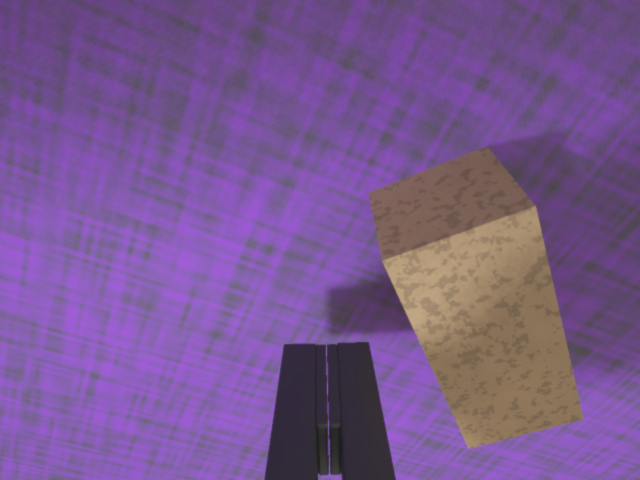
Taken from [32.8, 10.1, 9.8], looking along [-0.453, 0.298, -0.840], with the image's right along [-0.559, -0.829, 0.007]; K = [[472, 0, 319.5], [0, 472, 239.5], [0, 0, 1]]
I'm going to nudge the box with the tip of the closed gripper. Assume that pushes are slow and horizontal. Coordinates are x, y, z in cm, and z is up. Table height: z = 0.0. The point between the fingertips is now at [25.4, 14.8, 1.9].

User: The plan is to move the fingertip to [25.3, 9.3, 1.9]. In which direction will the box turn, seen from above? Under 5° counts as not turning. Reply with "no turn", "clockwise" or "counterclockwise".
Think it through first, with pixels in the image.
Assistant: The push goes from [326, 368] to [547, 268].
In the image, it goes mostly right.
The center of mass is at [477, 307]. Projected to the push's height, it's at [483, 322].
The push's line passes above the center of mass.
Pushing right, above the center of mass, turns it clockwise.
Answer: clockwise
